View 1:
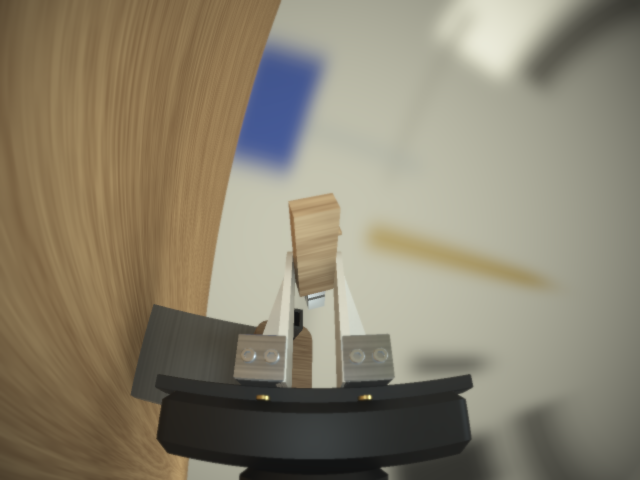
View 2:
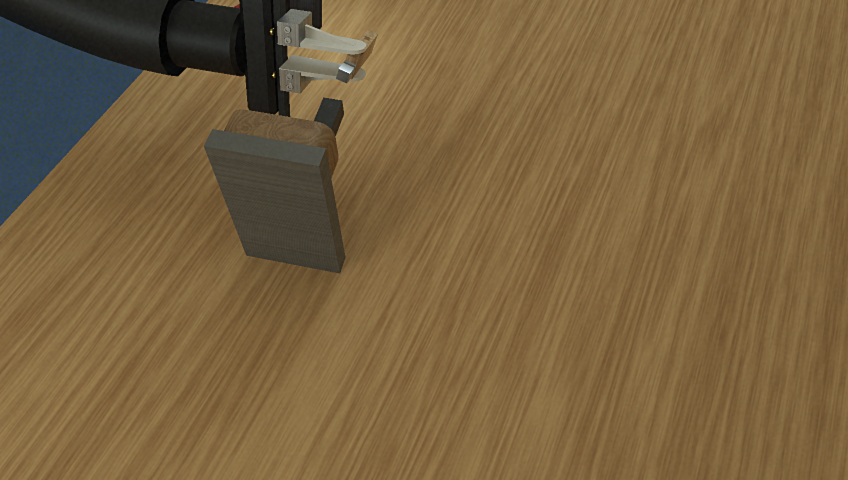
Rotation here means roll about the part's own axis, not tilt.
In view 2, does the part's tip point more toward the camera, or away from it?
Toward

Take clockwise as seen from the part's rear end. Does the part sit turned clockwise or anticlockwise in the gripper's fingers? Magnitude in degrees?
16° anticlockwise

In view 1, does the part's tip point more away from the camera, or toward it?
Away

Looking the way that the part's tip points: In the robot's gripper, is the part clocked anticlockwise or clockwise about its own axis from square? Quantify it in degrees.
16° anticlockwise

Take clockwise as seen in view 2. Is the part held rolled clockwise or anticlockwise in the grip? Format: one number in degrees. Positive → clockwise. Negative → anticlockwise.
16

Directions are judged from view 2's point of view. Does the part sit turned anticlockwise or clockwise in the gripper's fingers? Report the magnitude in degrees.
16° clockwise
